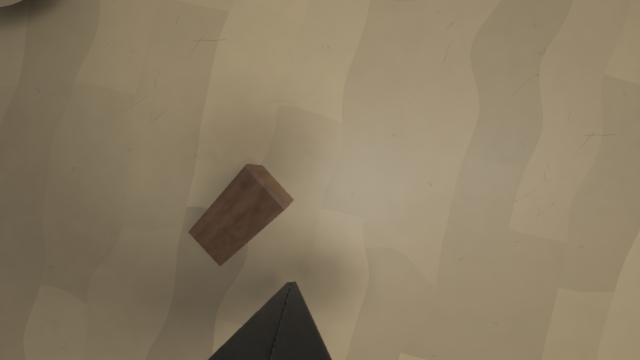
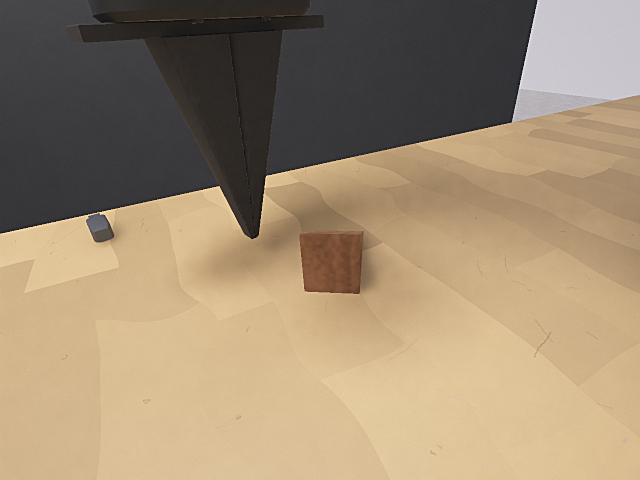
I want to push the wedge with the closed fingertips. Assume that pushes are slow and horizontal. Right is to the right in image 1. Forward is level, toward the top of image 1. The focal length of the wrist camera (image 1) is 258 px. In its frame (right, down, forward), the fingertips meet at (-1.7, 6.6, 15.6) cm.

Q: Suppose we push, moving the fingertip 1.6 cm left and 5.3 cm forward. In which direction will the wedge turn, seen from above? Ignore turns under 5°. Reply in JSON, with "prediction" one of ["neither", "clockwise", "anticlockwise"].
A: {"prediction": "anticlockwise"}

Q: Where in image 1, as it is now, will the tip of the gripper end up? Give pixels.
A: (264, 201)

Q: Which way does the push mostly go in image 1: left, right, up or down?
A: up

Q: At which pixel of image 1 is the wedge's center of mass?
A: (247, 208)

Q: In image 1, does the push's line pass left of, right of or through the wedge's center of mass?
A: Right of it

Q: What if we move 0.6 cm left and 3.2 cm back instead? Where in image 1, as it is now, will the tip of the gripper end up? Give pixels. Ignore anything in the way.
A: (282, 340)
